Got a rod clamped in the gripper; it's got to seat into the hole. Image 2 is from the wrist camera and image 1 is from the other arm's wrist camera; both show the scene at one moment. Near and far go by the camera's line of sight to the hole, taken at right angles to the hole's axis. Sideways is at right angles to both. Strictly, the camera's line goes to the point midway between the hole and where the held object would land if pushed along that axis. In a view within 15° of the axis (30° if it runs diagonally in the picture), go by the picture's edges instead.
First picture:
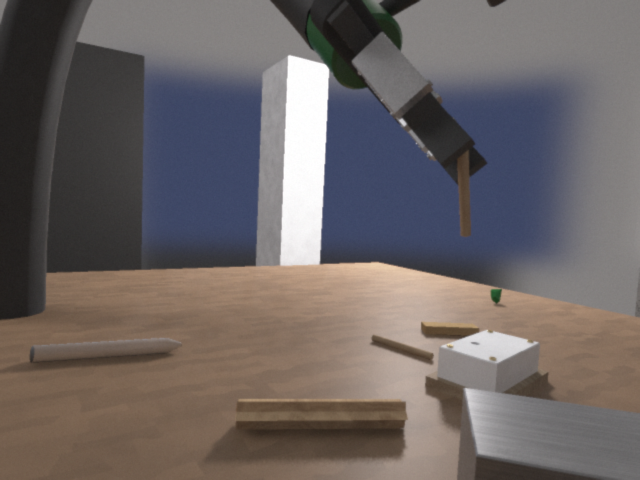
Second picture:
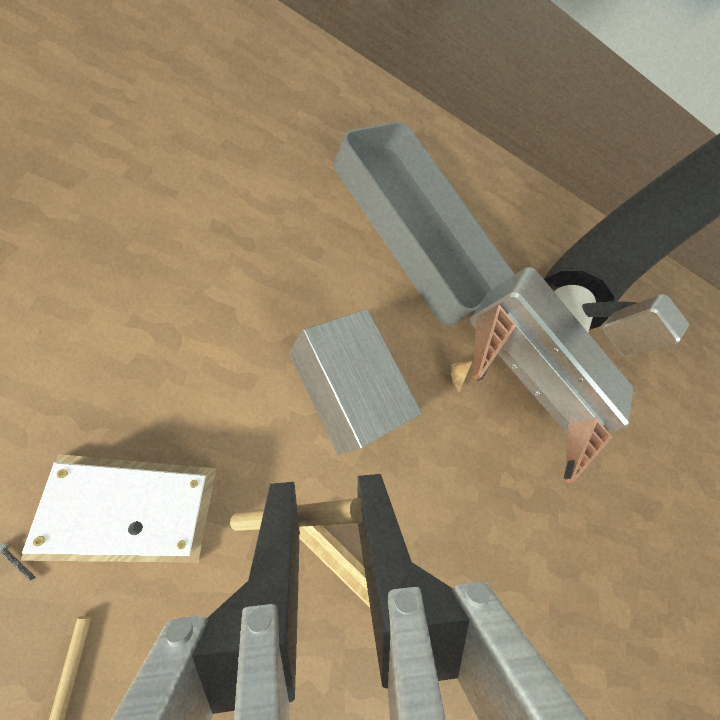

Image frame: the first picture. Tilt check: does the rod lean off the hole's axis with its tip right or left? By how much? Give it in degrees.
right, 4.9 deg

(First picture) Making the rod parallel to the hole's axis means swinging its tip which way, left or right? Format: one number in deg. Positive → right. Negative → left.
-4.9

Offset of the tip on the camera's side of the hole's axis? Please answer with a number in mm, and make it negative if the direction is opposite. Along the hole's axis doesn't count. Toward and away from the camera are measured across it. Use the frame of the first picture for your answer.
43

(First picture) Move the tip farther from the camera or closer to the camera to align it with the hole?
farther

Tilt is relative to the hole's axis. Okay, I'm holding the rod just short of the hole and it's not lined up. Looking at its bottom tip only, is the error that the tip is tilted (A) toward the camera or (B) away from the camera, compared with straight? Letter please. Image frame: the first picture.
B

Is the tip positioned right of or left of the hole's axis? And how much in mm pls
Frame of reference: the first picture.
left, 11 mm

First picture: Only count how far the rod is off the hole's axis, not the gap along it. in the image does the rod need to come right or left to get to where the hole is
right

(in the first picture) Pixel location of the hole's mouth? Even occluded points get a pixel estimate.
(475, 343)

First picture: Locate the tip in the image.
(465, 234)

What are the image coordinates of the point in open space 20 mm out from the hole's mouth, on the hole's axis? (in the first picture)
(477, 317)

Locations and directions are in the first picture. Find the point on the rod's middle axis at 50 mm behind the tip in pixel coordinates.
(462, 160)

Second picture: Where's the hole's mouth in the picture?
(135, 528)

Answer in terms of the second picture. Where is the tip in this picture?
(237, 521)

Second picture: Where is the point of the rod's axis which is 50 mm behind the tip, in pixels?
(323, 513)

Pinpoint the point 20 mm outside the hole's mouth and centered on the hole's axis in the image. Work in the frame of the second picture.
(129, 530)

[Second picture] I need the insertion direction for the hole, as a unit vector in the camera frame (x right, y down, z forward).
[-0.38, 0.33, 0.87]

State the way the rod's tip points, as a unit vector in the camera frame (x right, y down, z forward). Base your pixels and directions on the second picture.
[-0.72, 0.32, 0.62]

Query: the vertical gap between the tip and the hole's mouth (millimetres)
83 mm

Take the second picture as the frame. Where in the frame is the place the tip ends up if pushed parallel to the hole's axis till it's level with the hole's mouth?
(223, 514)

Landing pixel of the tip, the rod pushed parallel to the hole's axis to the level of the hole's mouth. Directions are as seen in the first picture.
(456, 358)
